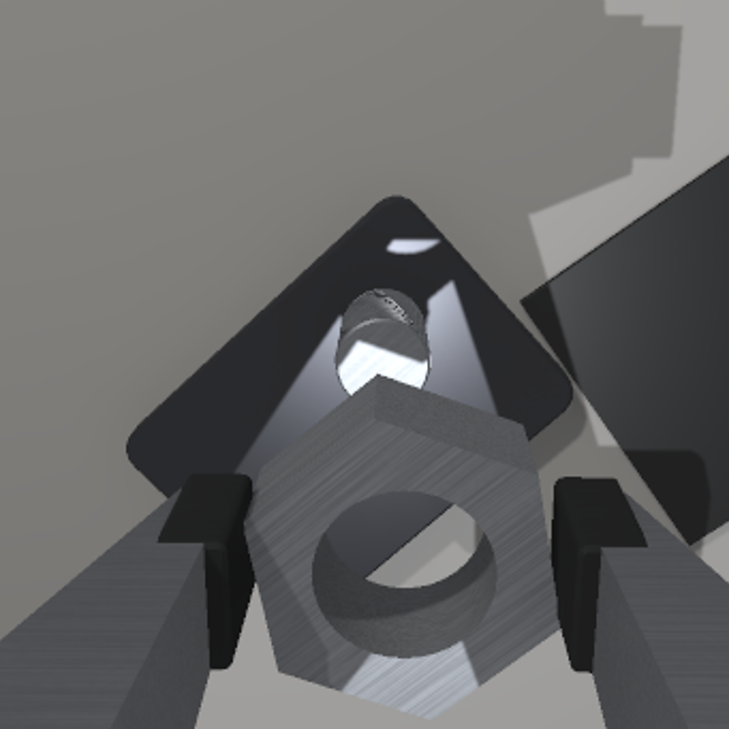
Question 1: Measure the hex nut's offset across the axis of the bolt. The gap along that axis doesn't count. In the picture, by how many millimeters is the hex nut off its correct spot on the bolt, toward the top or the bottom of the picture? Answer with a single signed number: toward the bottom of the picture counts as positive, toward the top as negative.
-4.4 mm
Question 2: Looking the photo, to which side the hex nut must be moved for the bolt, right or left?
Left
